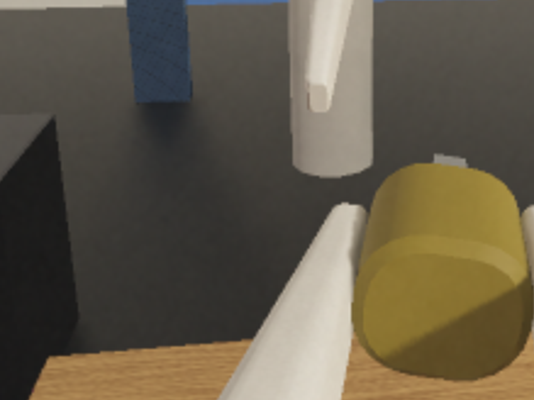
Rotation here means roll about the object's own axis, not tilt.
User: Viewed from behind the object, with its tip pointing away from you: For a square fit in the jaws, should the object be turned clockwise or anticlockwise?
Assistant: Anticlockwise

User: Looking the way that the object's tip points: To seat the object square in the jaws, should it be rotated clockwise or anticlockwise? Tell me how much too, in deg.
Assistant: Anticlockwise, 8.6°

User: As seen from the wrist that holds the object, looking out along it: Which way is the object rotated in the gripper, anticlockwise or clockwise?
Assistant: Clockwise
